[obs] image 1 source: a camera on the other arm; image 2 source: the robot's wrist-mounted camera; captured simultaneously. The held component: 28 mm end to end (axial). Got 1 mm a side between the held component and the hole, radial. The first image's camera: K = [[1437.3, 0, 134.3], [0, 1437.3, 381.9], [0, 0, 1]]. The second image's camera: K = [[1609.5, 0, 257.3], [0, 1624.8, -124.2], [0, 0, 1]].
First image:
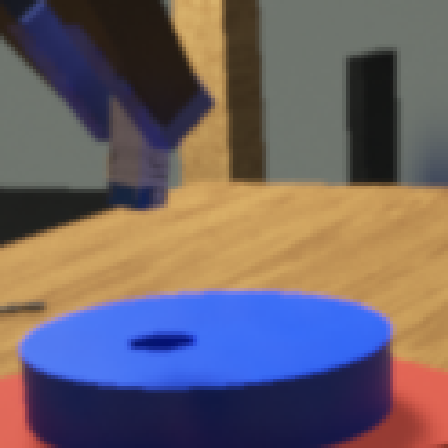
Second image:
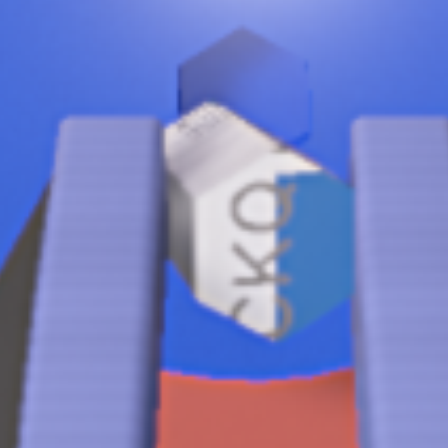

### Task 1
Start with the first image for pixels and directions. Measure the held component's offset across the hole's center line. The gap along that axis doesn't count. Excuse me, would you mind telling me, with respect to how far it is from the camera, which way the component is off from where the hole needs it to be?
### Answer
Too far from the camera
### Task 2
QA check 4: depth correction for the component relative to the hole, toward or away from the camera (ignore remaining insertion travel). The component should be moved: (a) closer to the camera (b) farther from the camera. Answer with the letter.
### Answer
a
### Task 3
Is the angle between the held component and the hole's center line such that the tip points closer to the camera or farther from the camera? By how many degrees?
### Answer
Farther, 10 degrees
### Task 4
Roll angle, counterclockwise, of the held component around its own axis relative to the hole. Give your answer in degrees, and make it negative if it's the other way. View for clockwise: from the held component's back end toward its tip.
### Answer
-2
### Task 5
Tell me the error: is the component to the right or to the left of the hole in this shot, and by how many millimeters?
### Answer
To the left, 4 millimeters
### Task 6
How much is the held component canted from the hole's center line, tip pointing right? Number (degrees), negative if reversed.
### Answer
-7
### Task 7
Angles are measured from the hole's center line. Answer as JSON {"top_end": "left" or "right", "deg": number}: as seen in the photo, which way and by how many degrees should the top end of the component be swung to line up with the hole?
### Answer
{"top_end": "left", "deg": 7}
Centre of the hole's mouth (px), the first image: [162, 341]
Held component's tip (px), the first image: [136, 200]
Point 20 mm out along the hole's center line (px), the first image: [156, 252]
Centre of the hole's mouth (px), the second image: [244, 102]
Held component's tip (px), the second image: [212, 180]
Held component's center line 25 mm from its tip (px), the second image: [271, 236]
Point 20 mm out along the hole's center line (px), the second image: [242, 130]
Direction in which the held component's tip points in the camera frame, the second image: [-0.21, 0.01, 0.98]
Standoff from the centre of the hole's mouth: 0.032 m
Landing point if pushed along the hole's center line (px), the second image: [220, 127]
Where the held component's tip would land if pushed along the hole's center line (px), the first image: [145, 342]
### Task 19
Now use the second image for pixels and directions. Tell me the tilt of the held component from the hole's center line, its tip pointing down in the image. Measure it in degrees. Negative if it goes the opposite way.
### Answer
0
